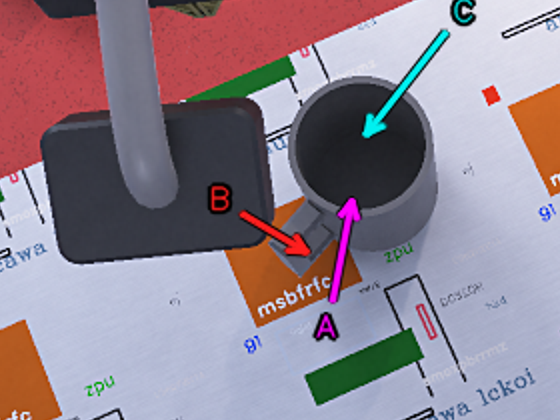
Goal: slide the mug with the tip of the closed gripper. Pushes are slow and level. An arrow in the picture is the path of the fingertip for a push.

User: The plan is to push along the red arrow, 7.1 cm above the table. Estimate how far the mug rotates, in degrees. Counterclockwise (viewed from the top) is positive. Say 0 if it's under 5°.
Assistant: 20
